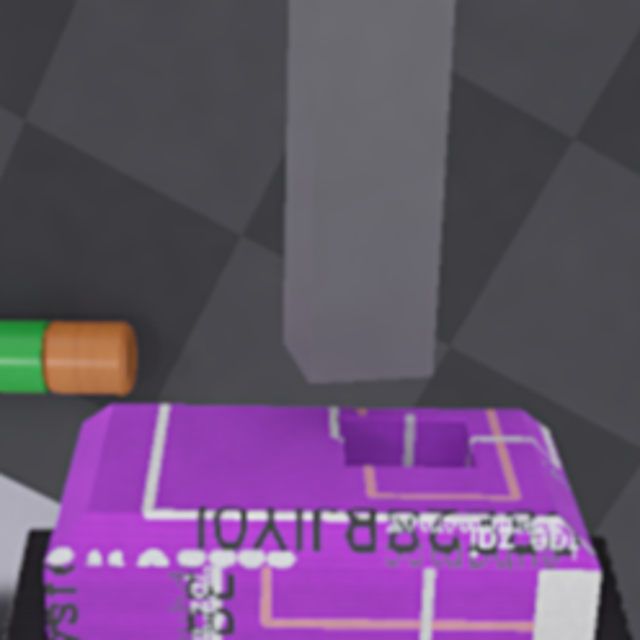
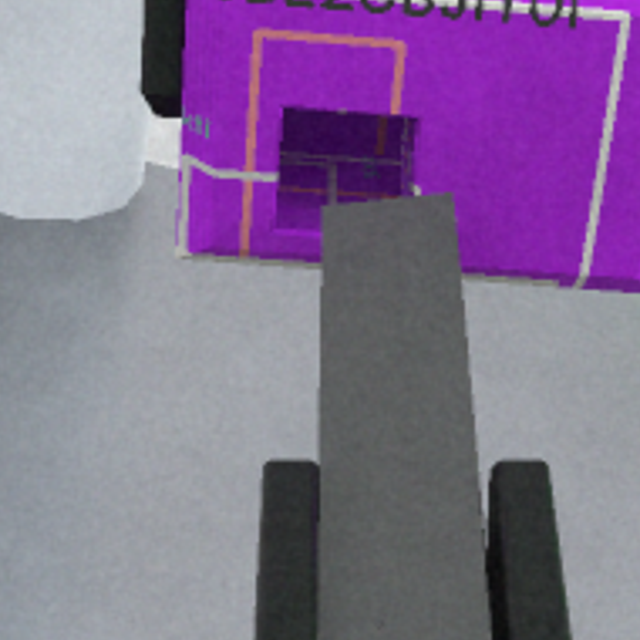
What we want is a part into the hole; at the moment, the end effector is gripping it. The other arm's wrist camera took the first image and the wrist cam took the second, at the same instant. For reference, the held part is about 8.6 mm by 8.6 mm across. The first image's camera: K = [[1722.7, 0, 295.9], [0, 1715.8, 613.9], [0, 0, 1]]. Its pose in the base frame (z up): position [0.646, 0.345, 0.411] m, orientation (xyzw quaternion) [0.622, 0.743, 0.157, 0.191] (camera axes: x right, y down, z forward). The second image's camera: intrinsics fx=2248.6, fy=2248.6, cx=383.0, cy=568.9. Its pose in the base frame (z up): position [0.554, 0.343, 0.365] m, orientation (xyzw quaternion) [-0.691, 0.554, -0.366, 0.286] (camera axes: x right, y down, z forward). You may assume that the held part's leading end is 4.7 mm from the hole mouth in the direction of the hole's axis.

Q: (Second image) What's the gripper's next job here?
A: Turn the part 12° clockwise, as seen from its back end. Move the part 3 mm left and 4 mm toward the camera. Then push it straight in.
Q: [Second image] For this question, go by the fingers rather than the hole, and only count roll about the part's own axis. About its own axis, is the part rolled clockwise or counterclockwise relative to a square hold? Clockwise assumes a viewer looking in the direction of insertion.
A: Counterclockwise
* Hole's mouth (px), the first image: [407, 440]
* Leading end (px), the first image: [356, 359]
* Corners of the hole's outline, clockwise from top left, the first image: [341, 416], [465, 417], [478, 466], [345, 464]
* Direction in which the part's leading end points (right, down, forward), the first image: [-0.02, 0.88, 0.47]
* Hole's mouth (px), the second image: [344, 176]
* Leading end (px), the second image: [394, 257]
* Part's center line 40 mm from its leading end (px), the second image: [408, 625]
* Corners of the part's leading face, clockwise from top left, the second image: [322, 206], [452, 191], [464, 306], [338, 319]
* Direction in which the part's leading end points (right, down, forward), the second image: [-0.01, -0.59, 0.81]
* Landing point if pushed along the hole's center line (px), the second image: [393, 224]
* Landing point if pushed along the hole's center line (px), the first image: [353, 422]
